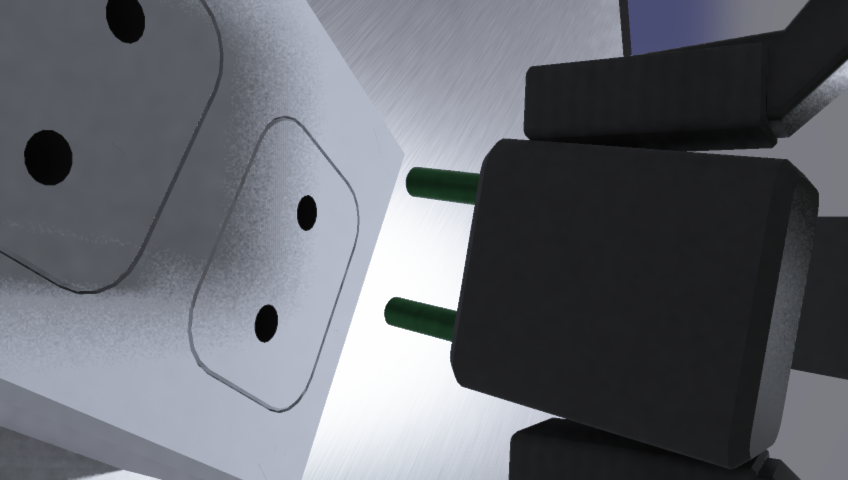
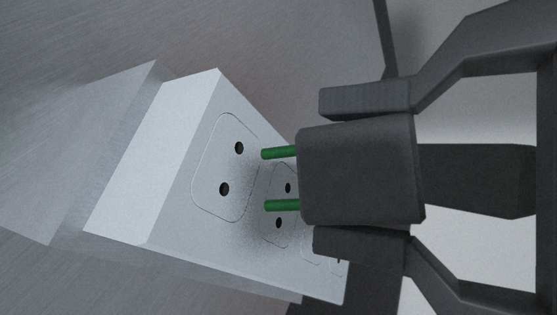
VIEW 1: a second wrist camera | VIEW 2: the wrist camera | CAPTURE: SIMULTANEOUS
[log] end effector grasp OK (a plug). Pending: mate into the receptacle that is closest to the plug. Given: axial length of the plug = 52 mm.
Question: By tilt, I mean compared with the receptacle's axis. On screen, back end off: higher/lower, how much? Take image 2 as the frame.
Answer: Higher, 5.6°
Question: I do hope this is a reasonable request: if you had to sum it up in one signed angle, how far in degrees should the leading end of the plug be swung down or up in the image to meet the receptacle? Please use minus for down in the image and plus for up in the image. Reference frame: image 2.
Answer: +5.6°
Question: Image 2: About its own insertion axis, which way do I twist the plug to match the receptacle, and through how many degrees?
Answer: Clockwise, through 25.0 degrees.
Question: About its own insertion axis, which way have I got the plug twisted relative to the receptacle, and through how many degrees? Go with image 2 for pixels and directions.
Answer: Counterclockwise, through 25.0 degrees.
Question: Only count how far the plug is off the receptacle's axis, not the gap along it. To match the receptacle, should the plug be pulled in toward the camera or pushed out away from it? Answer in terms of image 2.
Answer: Pushed out
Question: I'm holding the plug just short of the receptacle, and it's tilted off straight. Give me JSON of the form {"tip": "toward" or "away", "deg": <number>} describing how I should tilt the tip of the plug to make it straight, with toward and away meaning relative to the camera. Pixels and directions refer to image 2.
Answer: {"tip": "away", "deg": 10.2}
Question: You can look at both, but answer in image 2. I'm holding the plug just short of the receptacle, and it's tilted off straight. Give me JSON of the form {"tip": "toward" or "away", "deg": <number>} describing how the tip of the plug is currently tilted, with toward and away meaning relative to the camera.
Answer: {"tip": "toward", "deg": 10.2}
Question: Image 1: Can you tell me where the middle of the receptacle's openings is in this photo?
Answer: (287, 266)
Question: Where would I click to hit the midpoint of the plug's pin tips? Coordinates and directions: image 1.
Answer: (401, 246)
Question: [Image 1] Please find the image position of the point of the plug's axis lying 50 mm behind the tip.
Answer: (769, 314)
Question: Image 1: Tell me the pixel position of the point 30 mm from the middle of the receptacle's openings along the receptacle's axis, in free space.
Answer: (469, 282)
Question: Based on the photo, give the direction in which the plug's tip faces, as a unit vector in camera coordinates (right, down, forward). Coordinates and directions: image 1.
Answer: [-0.80, -0.14, 0.58]
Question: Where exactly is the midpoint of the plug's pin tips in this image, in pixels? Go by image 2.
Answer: (264, 179)
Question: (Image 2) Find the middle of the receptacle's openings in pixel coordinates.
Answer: (232, 167)
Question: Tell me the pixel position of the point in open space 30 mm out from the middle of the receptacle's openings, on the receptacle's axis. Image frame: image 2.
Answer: (294, 168)
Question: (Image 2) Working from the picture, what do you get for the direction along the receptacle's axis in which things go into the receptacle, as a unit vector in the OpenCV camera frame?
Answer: [-0.83, 0.02, 0.56]
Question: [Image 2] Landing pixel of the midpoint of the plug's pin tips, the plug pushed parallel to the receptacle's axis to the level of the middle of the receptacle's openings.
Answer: (228, 178)
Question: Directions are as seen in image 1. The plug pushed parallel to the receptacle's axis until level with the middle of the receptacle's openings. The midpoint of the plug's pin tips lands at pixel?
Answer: (297, 238)
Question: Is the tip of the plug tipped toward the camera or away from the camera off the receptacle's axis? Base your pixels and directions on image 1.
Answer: Away
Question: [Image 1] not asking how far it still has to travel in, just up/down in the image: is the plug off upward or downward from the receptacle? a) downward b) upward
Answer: b
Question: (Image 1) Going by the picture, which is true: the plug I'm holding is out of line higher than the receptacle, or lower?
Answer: higher
